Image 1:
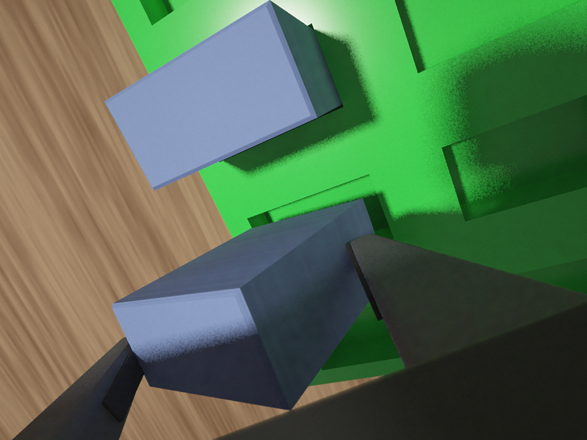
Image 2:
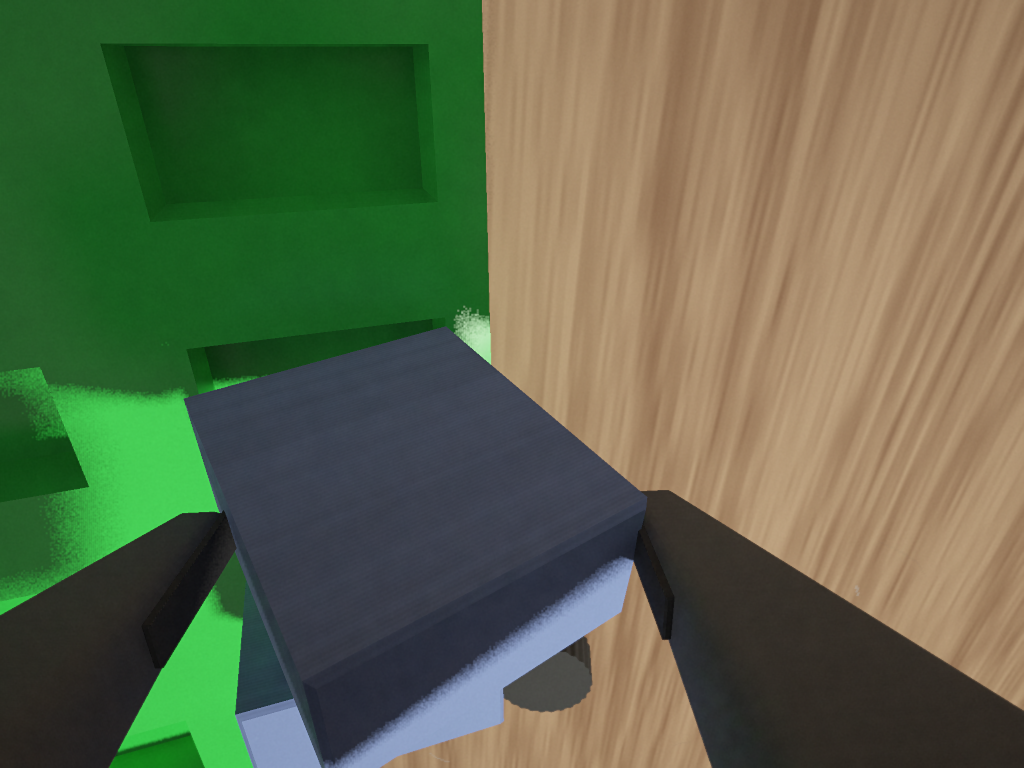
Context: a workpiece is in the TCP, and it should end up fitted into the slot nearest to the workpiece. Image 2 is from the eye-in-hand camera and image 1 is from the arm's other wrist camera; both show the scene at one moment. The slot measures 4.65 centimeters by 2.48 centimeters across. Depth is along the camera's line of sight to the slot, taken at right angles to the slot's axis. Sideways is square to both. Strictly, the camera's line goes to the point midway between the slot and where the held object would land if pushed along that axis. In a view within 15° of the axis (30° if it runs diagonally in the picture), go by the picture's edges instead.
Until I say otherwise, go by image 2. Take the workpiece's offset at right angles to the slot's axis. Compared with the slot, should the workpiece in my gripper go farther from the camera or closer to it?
It should go farther from the camera.

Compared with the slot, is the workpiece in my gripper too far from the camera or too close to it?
It's too close to the camera.

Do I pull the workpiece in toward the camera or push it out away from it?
Push it out away from the camera, 1.7 mm.

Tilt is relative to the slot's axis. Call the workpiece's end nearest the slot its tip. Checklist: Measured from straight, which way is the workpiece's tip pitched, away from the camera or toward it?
The tip is pitched 6.9° toward the camera.

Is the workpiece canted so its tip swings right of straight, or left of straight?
Left

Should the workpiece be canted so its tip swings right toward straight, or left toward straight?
Right
